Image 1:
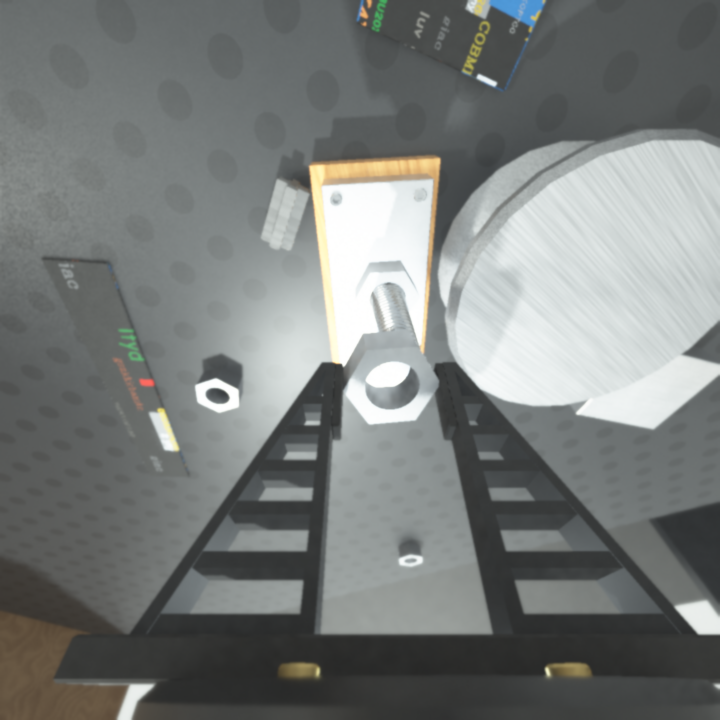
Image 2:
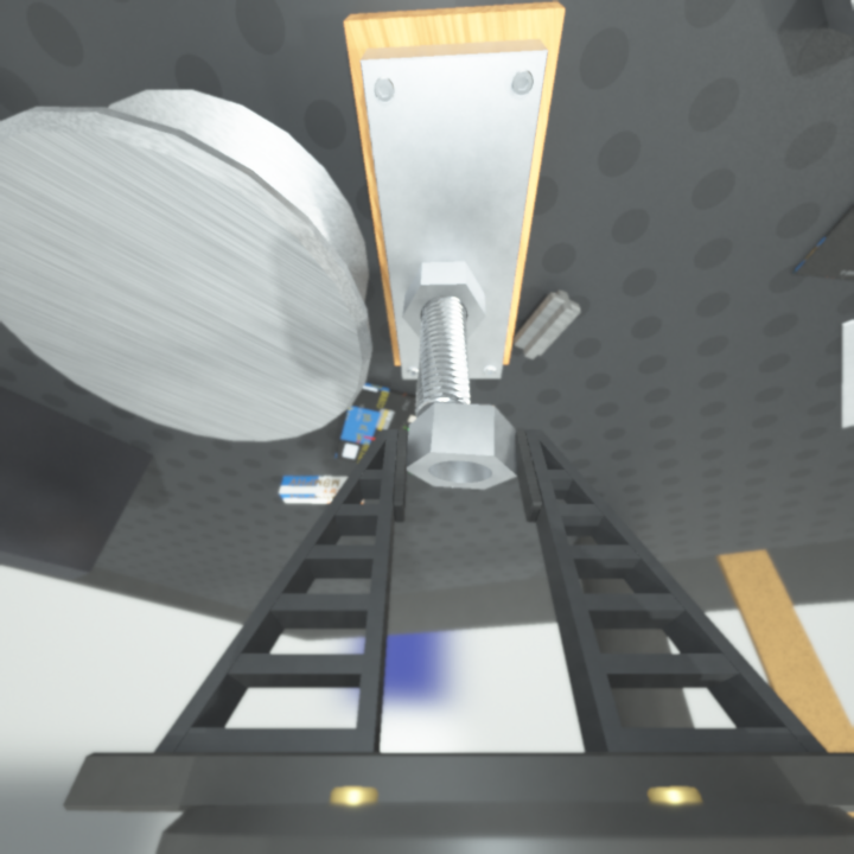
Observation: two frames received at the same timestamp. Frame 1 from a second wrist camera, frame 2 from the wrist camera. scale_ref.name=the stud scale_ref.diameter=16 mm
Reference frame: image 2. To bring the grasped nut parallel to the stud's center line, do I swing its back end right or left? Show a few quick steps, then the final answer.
Leading end at (462, 426)
10 mm back along its center line: (460, 459)
If it were straight, that would be at (463, 456)
The difference has a component of 2.2 px left
At about 3.78 px/mm, that's 2.2 / 3.78 = 0.6 mm
Its back end leans asin(0.6 / 10) = 3° that way, so its leading end points right
So: right
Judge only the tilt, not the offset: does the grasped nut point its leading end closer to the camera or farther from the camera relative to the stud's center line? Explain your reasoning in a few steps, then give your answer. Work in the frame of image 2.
If it were straight, the grasped nut would be seen about 52° from end-on
It's seen about 63° from end-on
Its back end leans 63 - 52 = 11° farther from the camera, so its leading end points closer to the camera
So: closer
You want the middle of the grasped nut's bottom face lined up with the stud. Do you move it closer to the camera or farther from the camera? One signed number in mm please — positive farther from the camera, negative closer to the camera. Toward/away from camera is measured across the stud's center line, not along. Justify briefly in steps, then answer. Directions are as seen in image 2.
Image 2: leading end at (462, 426), stud at (442, 417)
Image 1: leading end at (385, 366), stud at (400, 361)
Let g be the gap along the axis, d the offset away from image 2's camera, and s the offset to the right in image 2
s ≈ 5.5 mm
In image 2 it looks 2.4 mm out along the axis: 0.78 g + 0.63 d - 0.02 s = 2.4
In image 1 it looks 0.7 mm out along the axis: 0.62 g - 0.77 d - 0.14 s = 0.7
Solving: g = 2.9 mm, d = 0.4 mm
So: -0.4
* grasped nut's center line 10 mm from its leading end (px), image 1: (390, 381)
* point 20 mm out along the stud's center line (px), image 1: (409, 402)
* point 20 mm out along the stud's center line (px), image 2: (442, 479)
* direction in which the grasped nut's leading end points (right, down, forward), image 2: [0.08, -0.89, 0.44]
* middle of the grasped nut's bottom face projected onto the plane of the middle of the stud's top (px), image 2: (462, 418)
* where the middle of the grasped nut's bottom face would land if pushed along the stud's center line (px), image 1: (384, 361)
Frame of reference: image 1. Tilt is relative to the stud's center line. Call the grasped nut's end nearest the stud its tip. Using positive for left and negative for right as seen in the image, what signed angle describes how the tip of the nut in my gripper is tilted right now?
5°
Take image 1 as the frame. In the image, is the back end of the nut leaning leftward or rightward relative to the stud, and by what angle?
Rightward, 5°
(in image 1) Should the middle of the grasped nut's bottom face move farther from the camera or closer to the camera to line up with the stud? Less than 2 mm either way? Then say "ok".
ok
